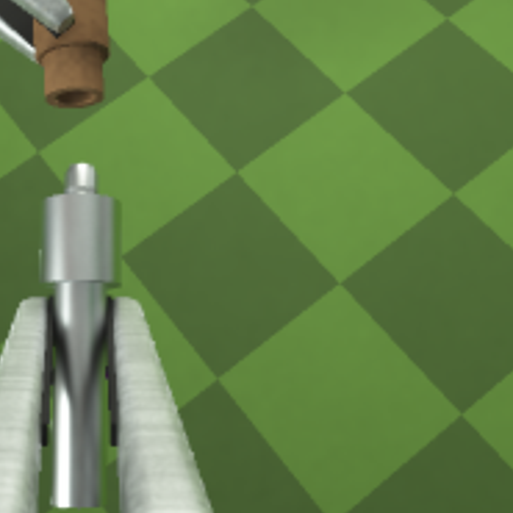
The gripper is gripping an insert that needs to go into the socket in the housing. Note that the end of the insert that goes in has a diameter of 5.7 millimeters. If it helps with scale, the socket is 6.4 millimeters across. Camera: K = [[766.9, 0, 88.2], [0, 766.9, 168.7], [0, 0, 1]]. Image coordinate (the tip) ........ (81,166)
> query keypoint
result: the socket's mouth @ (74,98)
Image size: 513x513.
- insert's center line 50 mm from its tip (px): (78,487)
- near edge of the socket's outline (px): (74,91)
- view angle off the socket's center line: 69 degrees
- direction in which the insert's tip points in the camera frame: [0.01, -0.96, 0.28]
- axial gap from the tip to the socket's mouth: 12 mm
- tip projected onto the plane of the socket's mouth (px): (77,100)

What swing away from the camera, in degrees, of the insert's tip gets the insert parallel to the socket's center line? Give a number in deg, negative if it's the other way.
-1

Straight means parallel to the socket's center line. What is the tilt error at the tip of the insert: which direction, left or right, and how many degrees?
Right, 4°

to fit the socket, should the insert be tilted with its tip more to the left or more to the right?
left

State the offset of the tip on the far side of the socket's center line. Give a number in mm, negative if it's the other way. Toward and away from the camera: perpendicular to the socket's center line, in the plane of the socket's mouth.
1
